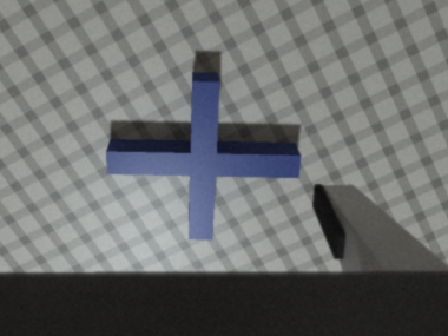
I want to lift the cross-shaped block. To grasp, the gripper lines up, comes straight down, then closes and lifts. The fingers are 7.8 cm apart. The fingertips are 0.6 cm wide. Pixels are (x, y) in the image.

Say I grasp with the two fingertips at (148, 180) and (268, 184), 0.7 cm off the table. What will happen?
It's held firmly, and lifts cleanly.
